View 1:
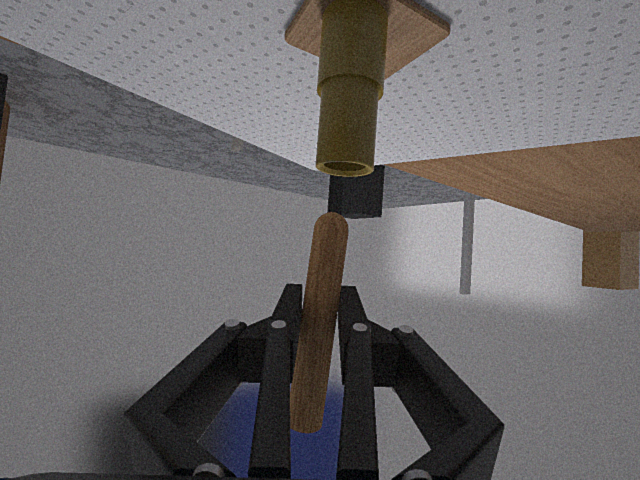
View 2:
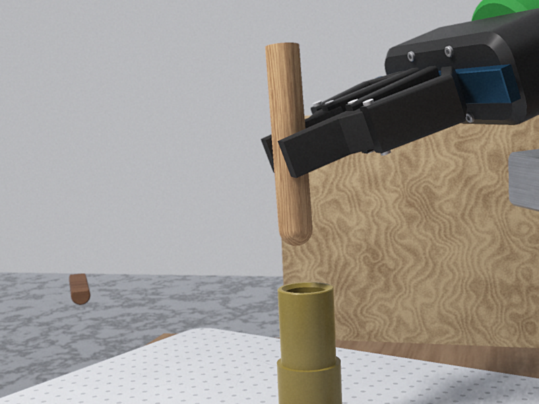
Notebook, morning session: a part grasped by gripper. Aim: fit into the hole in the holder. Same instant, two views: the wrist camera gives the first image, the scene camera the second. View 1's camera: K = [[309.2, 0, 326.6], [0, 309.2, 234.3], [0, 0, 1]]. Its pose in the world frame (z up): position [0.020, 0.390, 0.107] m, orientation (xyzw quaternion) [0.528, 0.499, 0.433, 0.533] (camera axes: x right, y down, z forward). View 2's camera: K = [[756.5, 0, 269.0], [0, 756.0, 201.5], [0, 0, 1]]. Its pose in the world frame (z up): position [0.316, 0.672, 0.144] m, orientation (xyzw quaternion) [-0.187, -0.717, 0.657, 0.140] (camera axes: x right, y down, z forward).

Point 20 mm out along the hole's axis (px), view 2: (303, 243)
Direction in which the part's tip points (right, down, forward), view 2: [0.07, 1.00, 0.04]
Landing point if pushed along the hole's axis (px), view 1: (336, 170)
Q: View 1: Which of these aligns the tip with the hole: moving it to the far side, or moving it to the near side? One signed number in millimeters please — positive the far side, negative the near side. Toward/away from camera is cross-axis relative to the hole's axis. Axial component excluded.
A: -2.1
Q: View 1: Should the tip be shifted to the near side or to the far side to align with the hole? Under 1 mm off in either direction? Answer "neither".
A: Near side
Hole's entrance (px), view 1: (344, 169)
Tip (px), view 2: (296, 245)
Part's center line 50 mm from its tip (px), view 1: (317, 327)
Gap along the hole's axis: 19.0 mm
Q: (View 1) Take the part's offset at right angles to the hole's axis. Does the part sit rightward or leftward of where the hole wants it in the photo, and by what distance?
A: Leftward, 3.2 mm
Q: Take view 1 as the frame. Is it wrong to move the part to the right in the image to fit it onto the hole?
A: No
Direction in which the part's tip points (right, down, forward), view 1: [0.14, -0.99, 0.05]
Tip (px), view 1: (333, 212)
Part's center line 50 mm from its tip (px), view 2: (288, 135)
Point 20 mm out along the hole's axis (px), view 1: (341, 215)
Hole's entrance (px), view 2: (305, 287)
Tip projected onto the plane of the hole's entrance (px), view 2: (298, 286)
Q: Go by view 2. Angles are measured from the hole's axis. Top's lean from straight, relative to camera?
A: 3° away from the camera.
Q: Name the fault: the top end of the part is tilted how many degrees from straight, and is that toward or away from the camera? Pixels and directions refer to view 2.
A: 3 degrees away from the camera
